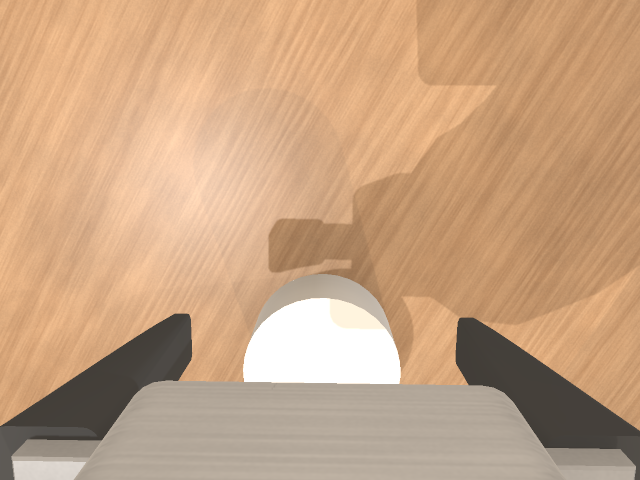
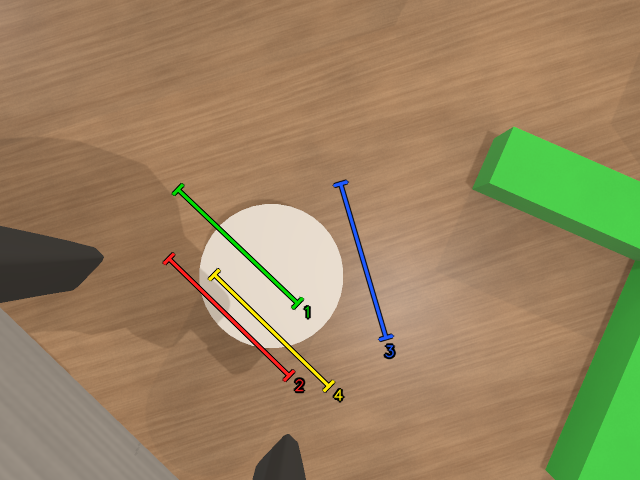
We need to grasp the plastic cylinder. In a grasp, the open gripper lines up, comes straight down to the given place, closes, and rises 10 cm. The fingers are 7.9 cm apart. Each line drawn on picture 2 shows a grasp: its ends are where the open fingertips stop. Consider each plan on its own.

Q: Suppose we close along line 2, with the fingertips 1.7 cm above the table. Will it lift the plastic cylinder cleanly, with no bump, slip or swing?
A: No.

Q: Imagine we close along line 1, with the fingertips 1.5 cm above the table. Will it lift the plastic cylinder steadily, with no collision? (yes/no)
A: no
